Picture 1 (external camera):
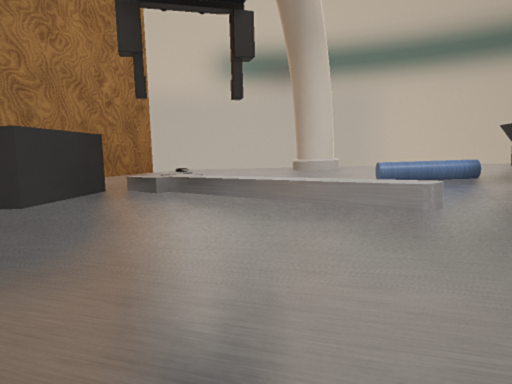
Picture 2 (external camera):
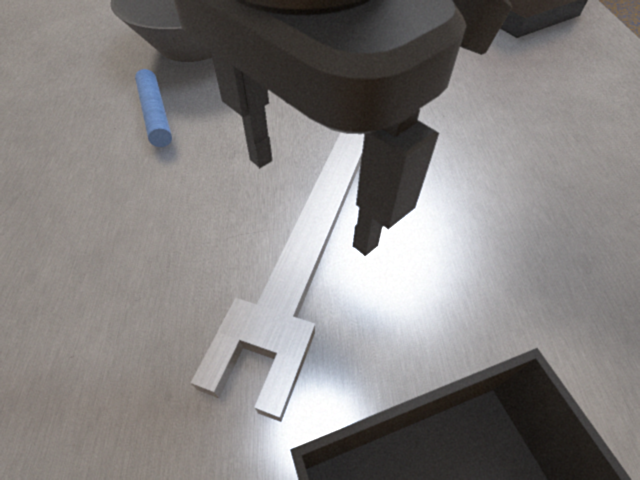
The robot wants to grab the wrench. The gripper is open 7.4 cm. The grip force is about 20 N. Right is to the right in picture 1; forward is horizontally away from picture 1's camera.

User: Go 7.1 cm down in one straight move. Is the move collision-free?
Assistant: Yes
